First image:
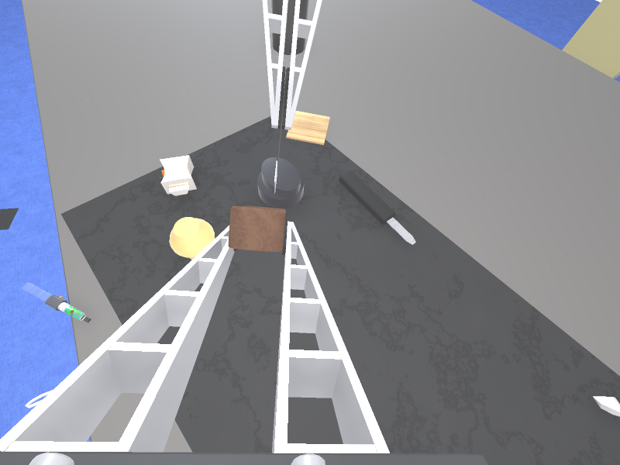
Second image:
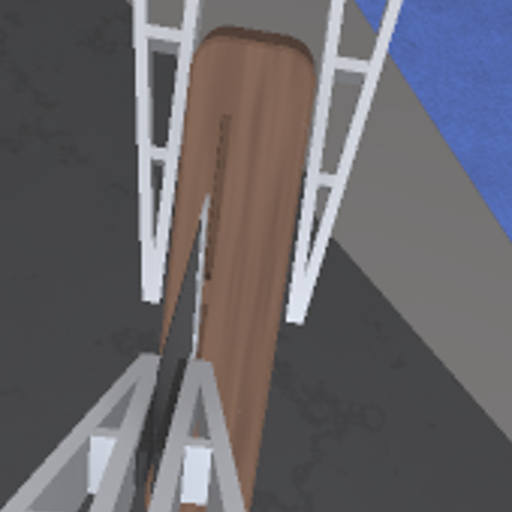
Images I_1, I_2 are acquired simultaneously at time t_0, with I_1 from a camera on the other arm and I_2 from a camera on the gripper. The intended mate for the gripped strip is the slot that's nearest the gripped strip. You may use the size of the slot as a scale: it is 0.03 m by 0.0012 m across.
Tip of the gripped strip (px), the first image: (274, 188)
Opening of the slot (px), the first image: (271, 208)
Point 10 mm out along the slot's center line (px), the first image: (272, 187)
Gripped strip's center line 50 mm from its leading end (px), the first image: (284, 94)
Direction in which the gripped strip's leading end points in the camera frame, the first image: [-0.10, 0.99, -0.05]
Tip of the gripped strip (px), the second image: (202, 273)
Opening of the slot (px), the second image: (216, 201)
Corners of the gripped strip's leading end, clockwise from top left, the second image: (206, 198), (209, 199), (198, 341), (195, 341)
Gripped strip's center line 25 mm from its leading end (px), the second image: (183, 347)
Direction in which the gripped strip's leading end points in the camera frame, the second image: [0.01, -0.55, 0.84]
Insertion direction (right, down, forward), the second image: [-0.03, -0.43, 0.90]
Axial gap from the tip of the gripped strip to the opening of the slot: 10.3 mm
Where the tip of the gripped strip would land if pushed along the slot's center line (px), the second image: (207, 254)
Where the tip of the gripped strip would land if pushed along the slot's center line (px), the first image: (273, 208)

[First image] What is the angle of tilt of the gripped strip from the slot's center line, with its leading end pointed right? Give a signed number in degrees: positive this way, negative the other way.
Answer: -1.3

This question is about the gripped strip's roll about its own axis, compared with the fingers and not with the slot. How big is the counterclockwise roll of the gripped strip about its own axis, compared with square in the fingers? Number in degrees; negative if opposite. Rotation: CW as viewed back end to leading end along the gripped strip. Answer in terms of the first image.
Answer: 0.1

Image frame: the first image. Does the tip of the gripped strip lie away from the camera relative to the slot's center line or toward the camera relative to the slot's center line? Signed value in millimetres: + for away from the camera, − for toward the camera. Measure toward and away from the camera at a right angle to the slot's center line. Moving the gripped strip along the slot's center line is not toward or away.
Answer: 10.1

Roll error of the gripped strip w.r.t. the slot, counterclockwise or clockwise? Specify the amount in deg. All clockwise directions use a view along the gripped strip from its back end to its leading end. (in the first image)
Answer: Counterclockwise, 1.7°

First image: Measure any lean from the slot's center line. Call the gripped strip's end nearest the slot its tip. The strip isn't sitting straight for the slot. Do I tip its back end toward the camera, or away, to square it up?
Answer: Toward

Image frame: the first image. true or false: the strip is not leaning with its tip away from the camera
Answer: true
